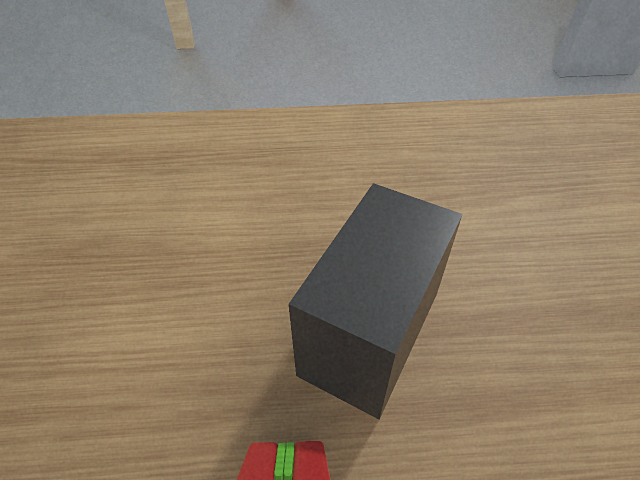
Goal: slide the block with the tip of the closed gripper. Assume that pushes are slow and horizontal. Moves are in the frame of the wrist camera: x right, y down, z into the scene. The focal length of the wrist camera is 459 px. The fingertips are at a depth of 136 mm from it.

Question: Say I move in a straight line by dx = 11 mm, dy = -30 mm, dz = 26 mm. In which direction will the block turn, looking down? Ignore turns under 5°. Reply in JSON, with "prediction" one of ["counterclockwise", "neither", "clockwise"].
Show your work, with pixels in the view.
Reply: The push goes from (287, 468) to (323, 345).
In the view, it goes mostly up.
The center of mass is at (376, 298). Projected to the push's height, it's at (374, 311).
The push's line passes left of the center of mass.
Pushing up, left of the center of mass, turns it clockwise.
Answer: {"prediction": "clockwise"}
